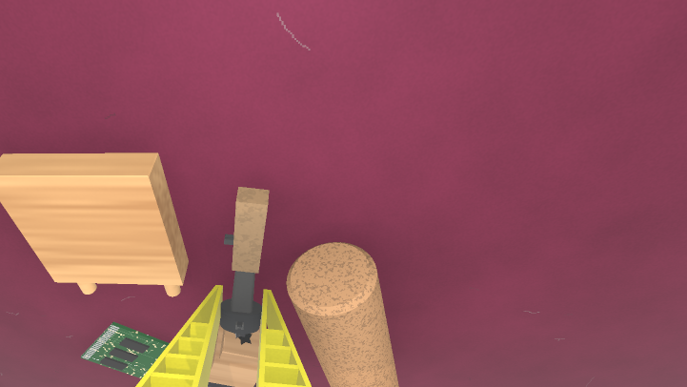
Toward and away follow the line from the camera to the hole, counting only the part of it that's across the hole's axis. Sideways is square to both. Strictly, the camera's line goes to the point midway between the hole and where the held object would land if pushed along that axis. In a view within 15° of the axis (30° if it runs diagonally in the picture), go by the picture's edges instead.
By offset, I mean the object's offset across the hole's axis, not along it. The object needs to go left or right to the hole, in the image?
Right
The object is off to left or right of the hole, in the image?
Left
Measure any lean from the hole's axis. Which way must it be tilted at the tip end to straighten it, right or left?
left
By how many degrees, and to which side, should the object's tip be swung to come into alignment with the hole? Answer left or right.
10 degrees, left
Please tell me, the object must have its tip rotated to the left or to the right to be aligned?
To the left.
